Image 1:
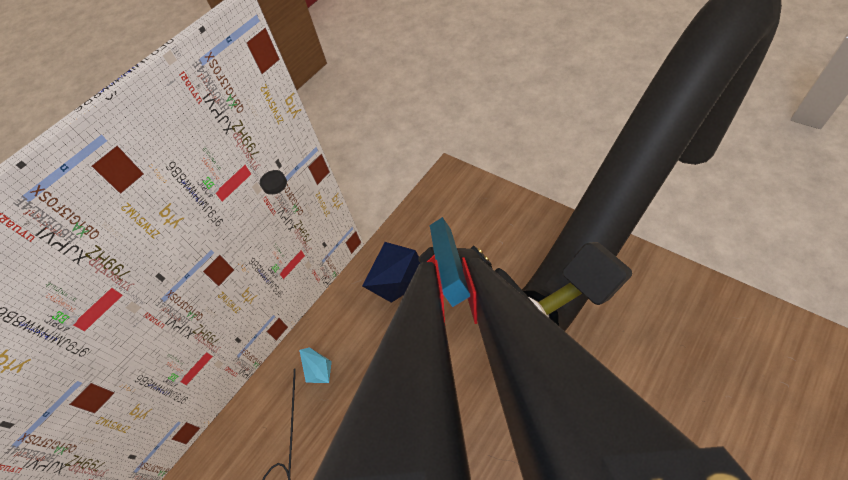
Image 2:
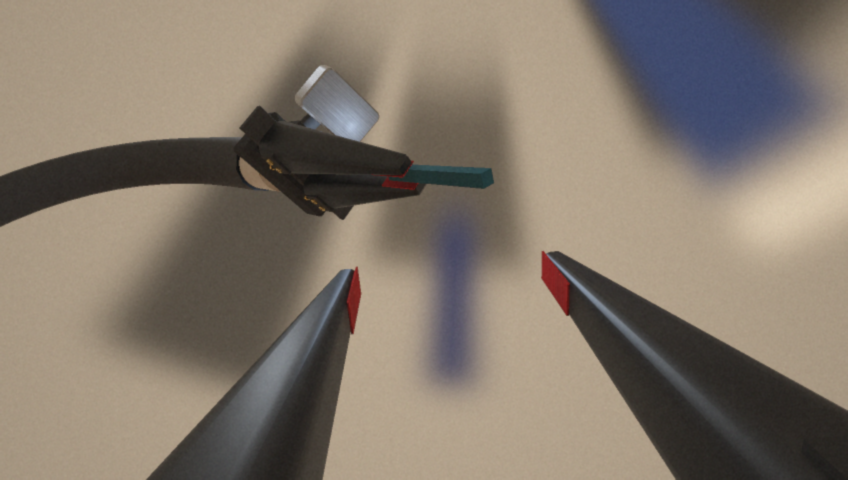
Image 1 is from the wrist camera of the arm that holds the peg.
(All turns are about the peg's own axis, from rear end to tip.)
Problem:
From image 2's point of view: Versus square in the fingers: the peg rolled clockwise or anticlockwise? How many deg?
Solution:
clockwise, 29.2 degrees
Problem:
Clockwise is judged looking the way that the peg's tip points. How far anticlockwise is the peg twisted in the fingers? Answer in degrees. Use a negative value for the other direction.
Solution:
+29.2
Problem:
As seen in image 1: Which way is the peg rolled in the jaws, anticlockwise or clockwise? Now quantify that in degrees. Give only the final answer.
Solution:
anticlockwise, 29.2 degrees
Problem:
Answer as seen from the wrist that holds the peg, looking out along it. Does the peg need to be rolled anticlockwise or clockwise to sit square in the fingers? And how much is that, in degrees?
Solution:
clockwise, 29.2 degrees
